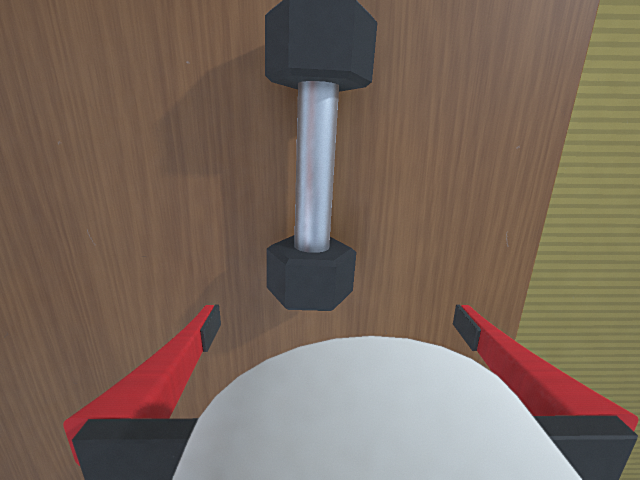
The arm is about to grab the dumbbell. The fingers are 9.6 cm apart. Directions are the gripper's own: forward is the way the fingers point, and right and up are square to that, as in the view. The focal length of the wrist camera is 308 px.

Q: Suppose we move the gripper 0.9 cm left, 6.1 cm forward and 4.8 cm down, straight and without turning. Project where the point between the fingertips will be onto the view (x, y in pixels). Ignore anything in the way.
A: (315, 327)

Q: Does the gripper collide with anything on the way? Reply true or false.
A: false
